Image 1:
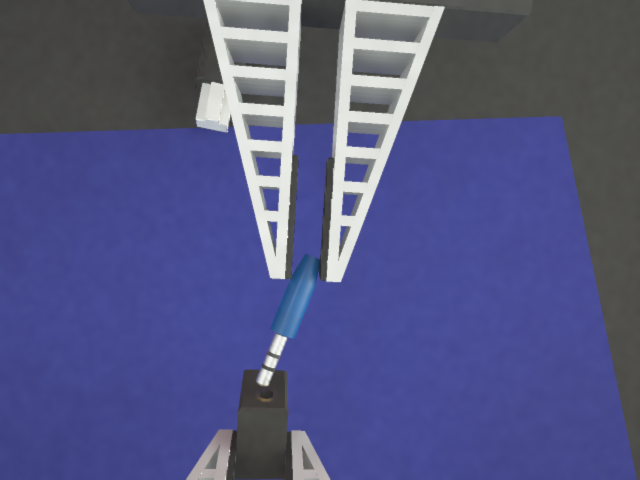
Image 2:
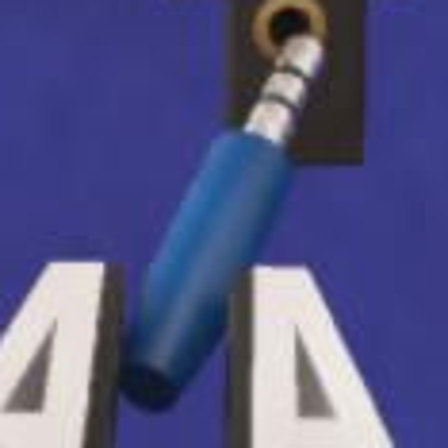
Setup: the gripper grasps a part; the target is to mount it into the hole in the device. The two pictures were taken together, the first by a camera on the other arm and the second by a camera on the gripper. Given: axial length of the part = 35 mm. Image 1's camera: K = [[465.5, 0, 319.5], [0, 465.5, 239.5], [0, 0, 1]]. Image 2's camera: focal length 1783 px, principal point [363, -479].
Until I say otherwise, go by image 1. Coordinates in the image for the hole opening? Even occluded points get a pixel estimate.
[266, 394]
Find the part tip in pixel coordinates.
[261, 384]
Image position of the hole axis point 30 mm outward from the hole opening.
[272, 283]
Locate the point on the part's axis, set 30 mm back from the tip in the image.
[305, 275]
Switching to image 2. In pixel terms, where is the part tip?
[306, 49]
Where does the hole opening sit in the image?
[290, 27]
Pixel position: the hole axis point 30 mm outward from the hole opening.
[298, 209]
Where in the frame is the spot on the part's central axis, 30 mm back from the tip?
[174, 328]
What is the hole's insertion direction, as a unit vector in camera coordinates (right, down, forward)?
[-0.06, -0.13, 0.99]
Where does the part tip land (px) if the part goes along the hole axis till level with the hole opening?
[306, 37]
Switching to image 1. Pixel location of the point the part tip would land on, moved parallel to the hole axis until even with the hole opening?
[261, 392]
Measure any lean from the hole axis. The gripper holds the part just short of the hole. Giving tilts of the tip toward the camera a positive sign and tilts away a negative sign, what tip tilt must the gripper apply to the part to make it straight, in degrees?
-16°
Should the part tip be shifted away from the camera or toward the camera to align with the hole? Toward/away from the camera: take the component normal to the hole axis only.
toward
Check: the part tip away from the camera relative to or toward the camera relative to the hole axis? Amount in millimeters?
away, 0.9 mm
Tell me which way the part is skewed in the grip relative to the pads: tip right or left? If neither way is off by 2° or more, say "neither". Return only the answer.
left
